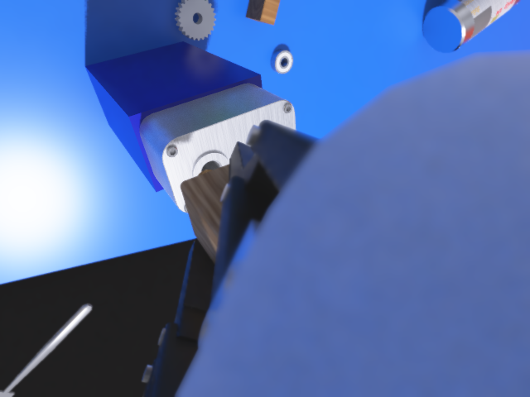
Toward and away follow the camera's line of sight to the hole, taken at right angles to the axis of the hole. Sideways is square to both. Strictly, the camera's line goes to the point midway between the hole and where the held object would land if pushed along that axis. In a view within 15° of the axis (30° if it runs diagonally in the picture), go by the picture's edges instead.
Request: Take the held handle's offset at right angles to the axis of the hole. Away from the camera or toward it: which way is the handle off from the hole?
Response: toward
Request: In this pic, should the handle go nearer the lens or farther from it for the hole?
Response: Farther
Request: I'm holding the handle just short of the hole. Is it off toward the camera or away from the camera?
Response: It's off toward the camera.
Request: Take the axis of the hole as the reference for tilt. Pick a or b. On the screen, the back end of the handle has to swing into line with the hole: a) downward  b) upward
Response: b
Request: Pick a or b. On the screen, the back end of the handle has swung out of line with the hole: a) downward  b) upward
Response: a
